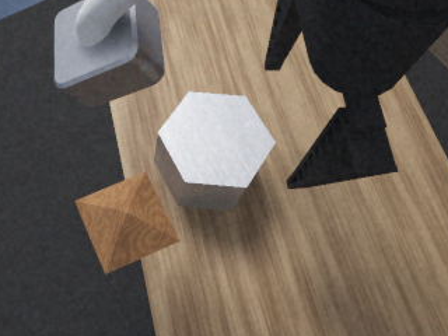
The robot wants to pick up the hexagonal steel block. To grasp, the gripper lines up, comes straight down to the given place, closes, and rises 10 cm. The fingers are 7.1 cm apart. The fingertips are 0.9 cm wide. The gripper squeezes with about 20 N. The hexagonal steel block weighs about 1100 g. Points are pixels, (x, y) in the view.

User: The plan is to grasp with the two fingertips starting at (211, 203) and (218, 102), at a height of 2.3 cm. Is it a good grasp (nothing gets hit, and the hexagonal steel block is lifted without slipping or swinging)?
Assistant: Yes
